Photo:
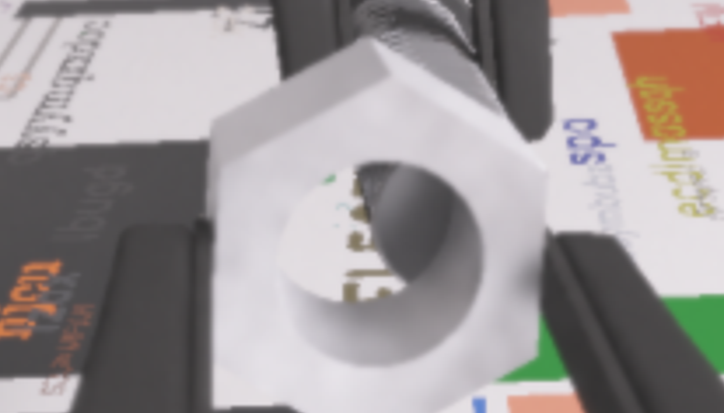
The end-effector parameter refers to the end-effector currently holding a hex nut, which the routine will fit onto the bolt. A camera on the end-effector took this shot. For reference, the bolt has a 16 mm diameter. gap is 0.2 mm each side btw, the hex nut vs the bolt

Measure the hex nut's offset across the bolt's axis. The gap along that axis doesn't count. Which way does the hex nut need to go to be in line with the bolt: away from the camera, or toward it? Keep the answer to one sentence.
It needs to go away from the camera.

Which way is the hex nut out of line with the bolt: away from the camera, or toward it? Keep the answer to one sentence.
It is out of line toward the camera.

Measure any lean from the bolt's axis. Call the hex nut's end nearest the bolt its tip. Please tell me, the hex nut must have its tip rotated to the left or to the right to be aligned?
To the right.

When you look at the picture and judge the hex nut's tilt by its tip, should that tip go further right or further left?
The tip should go further right.

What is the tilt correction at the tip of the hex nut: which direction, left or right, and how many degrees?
Right, 3°

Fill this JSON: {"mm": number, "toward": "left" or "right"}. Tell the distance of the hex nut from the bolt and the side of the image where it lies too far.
{"mm": 8.0, "toward": "left"}

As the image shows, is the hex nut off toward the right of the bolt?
No
